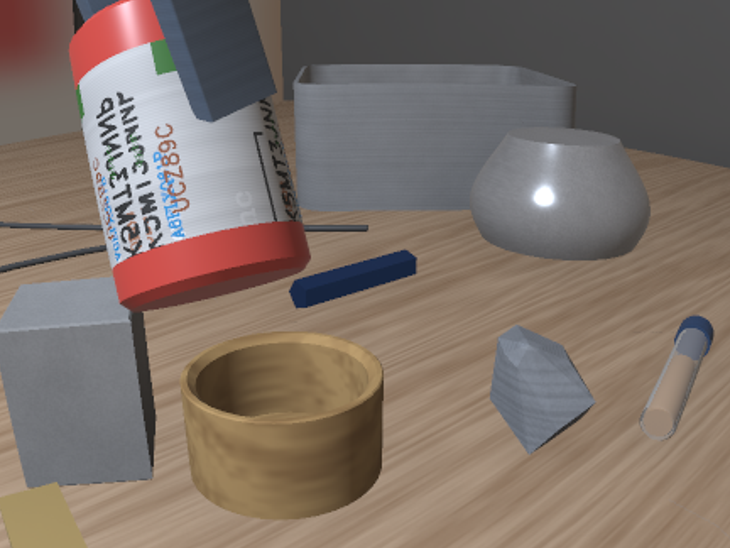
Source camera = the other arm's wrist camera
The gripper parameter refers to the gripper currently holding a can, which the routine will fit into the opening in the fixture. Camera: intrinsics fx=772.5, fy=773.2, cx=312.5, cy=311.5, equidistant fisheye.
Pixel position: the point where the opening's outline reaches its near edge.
(287, 413)
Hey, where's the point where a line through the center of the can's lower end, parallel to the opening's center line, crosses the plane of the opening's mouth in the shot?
(227, 408)
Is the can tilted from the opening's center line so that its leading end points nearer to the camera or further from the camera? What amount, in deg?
24° nearer
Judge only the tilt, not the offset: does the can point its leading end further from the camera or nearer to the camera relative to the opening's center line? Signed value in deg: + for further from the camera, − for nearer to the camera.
-24
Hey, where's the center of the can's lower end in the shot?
(217, 290)
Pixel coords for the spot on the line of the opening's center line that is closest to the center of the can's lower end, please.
(276, 261)
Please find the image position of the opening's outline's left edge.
(194, 376)
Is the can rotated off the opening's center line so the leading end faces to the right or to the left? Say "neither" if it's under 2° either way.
right
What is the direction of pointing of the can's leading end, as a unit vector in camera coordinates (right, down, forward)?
[0.24, 0.97, -0.02]
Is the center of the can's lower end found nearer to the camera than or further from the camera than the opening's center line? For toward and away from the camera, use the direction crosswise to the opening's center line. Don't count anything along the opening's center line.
nearer
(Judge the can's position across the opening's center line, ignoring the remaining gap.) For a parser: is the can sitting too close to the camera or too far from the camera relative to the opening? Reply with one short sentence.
It is too close to the camera.
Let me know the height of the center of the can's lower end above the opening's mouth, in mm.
29
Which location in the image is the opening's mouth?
(281, 371)
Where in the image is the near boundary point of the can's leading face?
(205, 285)
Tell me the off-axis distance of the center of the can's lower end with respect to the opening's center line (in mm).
22
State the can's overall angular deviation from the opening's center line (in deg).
26
